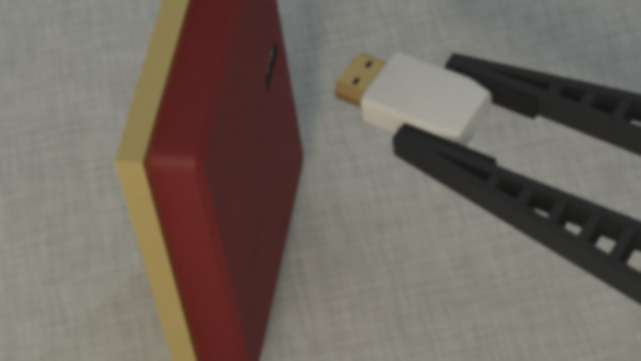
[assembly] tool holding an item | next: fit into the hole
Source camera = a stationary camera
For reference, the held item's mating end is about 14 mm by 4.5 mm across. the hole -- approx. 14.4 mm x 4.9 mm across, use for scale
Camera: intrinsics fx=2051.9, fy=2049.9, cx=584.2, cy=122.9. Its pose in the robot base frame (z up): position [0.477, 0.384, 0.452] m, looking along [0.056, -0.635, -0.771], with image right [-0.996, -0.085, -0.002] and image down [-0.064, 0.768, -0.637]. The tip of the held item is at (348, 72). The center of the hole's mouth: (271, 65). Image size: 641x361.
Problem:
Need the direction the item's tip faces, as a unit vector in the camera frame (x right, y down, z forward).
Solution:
[-0.90, -0.35, 0.28]

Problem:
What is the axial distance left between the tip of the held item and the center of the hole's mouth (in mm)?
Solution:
19.2 mm

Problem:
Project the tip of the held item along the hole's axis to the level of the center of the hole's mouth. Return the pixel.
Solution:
(272, 68)

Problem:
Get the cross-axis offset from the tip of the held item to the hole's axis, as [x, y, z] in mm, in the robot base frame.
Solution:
[0.0, 0.0, 1.0]

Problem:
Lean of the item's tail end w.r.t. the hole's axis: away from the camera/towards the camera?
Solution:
Towards

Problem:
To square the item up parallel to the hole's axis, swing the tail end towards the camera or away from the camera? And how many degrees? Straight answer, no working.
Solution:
Away, 14°

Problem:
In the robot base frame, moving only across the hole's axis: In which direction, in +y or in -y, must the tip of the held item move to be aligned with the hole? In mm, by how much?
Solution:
0.0 mm

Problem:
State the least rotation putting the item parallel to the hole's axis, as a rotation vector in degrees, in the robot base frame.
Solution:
[0, 0, 22]

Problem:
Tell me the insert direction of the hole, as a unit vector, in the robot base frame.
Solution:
[1.00, 0.00, 0.00]

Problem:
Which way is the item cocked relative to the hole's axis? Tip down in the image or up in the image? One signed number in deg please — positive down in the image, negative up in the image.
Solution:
-16
